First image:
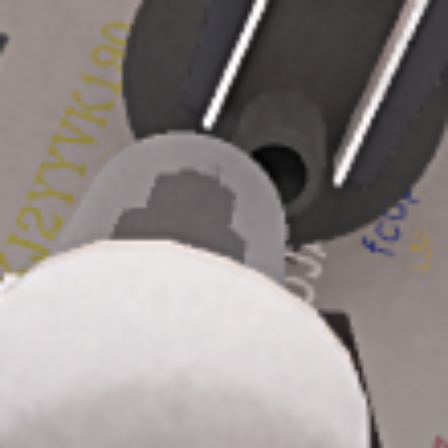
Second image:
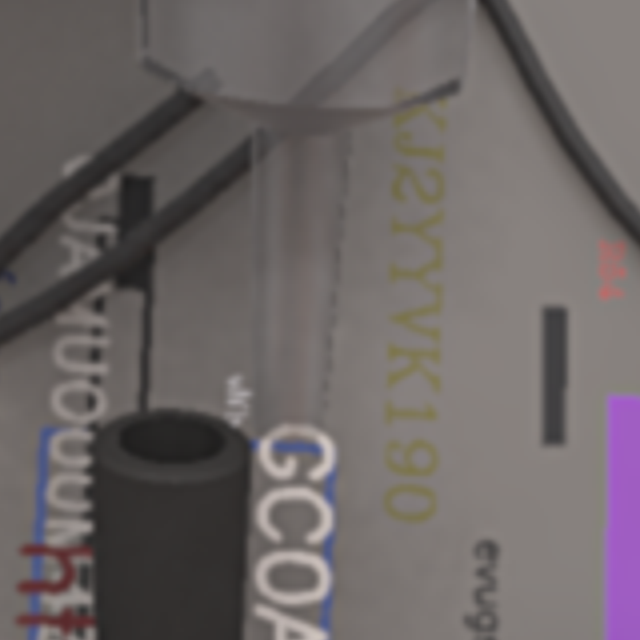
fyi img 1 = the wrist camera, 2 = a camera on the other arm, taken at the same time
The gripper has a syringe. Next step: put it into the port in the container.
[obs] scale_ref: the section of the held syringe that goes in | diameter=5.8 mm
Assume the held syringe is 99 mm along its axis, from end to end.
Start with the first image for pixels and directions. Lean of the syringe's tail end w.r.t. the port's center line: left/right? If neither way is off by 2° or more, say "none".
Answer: none
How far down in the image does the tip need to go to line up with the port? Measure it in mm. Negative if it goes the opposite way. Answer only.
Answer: 1
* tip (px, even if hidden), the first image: (201, 170)
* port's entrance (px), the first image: (275, 175)
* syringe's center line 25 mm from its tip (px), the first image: (181, 241)
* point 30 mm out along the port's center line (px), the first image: (261, 263)
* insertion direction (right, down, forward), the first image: [-0.04, -0.31, 0.95]
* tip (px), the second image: (288, 427)
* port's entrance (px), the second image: (172, 439)
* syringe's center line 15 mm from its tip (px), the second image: (299, 195)
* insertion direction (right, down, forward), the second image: [-0.09, 0.85, 0.53]
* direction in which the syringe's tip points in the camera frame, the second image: [-0.08, 0.84, 0.53]
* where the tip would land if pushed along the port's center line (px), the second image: (288, 430)
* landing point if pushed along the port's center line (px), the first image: (201, 170)
